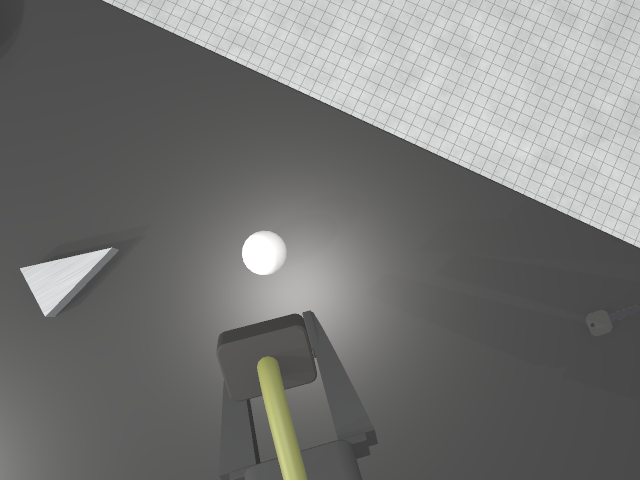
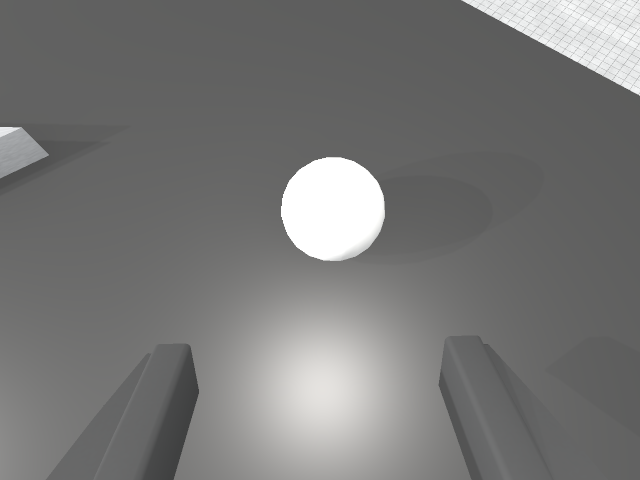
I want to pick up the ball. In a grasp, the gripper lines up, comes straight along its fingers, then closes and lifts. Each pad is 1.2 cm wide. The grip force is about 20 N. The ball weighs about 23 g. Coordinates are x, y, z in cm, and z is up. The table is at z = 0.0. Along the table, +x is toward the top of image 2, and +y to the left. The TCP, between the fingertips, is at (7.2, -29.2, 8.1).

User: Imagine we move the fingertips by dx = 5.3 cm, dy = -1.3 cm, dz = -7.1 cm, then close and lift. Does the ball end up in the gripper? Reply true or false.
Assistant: false

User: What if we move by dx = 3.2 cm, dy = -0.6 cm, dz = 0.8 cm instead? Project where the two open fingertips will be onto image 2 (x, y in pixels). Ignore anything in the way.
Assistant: (225, 222) and (458, 217)

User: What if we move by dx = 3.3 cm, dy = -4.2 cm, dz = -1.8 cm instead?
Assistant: (369, 258) and (558, 253)

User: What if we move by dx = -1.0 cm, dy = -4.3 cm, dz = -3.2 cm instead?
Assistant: (375, 417) and (569, 412)
